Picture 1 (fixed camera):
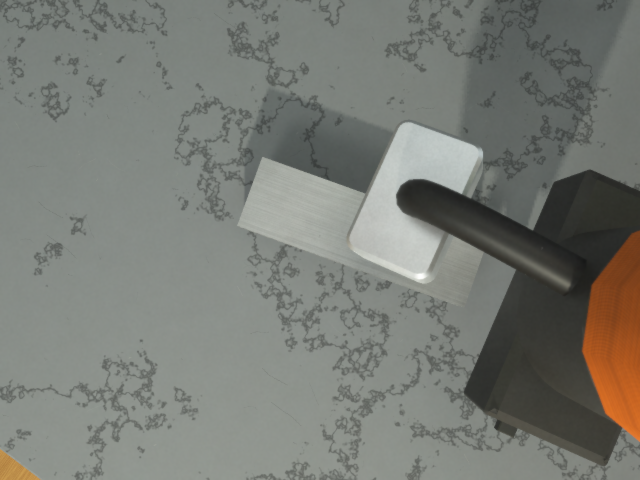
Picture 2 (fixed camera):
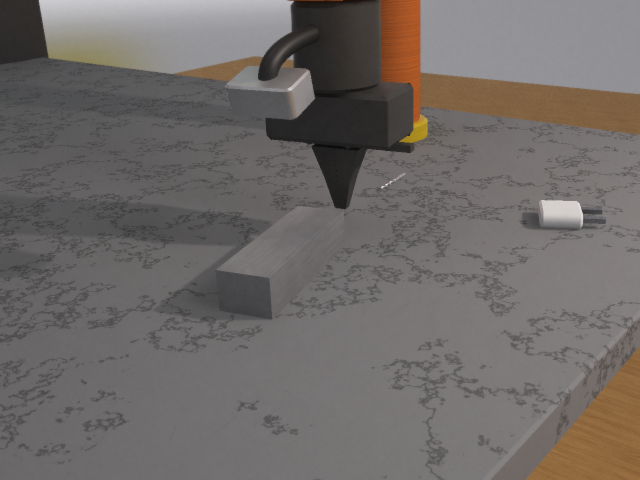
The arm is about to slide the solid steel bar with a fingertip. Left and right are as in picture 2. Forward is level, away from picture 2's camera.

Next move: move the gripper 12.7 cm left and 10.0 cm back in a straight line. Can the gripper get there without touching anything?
No.
